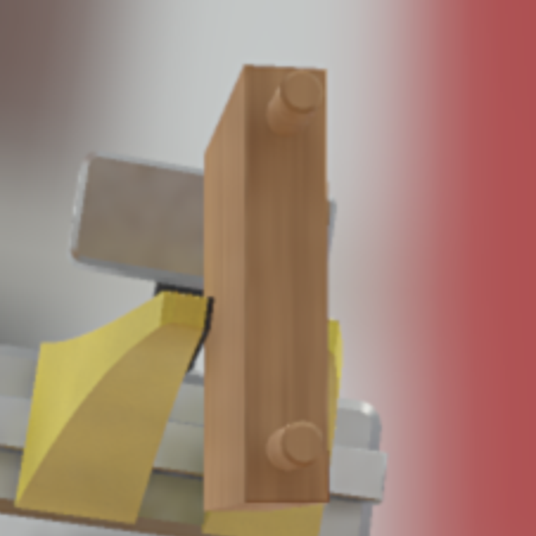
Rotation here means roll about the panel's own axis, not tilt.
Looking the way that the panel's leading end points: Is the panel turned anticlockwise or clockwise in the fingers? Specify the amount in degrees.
8° clockwise
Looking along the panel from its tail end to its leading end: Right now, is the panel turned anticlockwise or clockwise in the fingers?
clockwise
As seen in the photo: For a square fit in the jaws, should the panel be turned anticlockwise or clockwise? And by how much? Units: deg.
8° clockwise
